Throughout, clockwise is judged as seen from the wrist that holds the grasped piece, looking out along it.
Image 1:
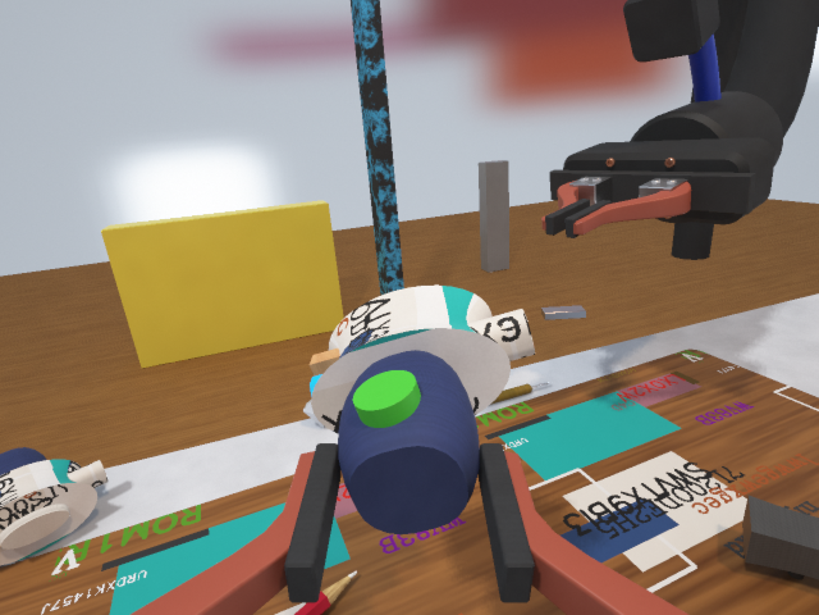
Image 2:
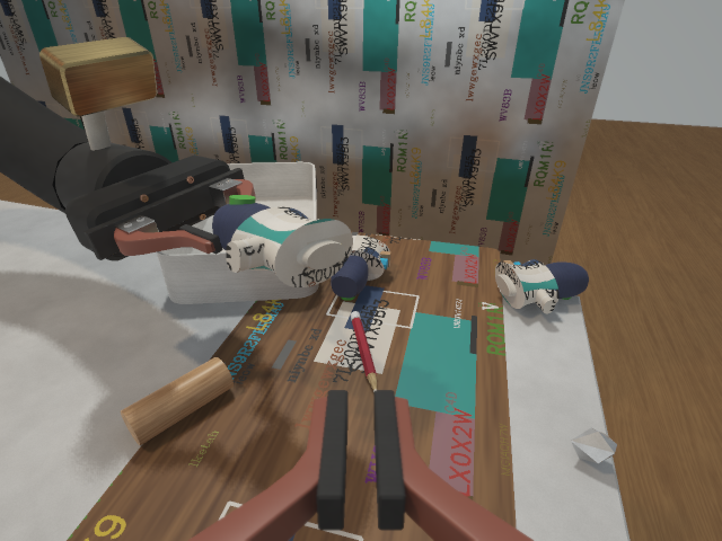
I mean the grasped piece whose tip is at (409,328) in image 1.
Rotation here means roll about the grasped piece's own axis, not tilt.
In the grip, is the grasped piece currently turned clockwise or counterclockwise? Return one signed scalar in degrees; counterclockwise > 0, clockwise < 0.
+17
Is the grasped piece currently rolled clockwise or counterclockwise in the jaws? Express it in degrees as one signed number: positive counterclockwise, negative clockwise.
+17
